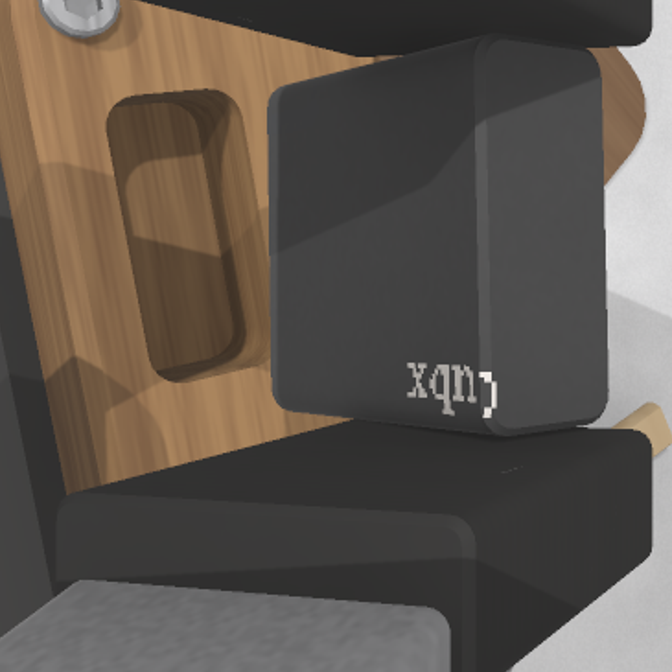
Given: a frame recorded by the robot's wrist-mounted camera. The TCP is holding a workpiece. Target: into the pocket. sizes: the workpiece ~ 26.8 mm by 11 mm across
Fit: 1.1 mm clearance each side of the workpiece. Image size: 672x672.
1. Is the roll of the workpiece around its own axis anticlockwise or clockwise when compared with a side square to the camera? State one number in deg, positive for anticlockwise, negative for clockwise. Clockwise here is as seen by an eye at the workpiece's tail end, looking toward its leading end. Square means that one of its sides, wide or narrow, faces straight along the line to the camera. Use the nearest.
-3.2
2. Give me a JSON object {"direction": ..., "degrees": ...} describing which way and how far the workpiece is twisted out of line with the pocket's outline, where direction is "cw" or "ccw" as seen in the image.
{"direction": "cw", "degrees": 9.7}
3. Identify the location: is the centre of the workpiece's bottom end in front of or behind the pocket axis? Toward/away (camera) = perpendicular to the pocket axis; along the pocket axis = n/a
Behind
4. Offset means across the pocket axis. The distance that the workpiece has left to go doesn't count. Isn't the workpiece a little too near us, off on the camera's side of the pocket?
No
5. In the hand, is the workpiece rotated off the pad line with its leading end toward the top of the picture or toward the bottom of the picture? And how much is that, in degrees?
Down, 2.2 degrees
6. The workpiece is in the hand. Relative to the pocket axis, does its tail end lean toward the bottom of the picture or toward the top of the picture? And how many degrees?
Up, 1.1 degrees
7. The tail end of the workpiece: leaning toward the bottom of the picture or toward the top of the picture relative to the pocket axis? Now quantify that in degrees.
Up, 1.1 degrees
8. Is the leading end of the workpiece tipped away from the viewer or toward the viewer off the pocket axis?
Toward
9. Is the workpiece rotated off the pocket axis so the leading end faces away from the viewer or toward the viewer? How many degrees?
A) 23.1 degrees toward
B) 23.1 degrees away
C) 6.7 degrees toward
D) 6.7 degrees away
C
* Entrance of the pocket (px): (196, 234)
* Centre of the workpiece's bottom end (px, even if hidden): (328, 247)
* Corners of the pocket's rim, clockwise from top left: (99, 98), (237, 85), (285, 359), (154, 390)
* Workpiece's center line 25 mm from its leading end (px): (510, 235)
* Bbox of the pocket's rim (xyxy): [99, 85, 285, 390]
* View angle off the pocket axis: 17.3 degrees
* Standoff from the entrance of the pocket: 29.2 mm
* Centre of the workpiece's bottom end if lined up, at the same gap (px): (310, 228)
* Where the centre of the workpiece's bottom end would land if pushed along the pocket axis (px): (213, 250)
